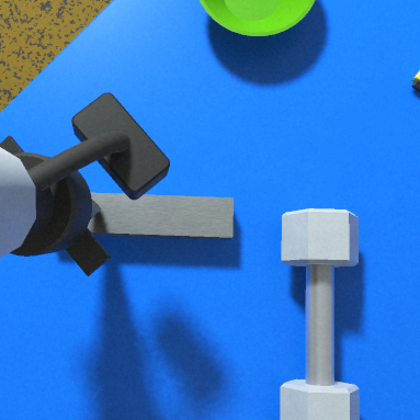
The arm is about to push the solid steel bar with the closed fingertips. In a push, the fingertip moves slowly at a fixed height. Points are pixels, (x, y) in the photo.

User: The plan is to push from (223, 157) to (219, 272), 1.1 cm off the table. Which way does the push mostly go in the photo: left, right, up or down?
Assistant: down

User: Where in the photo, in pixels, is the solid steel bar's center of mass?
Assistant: (141, 216)

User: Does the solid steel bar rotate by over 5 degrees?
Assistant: Yes.
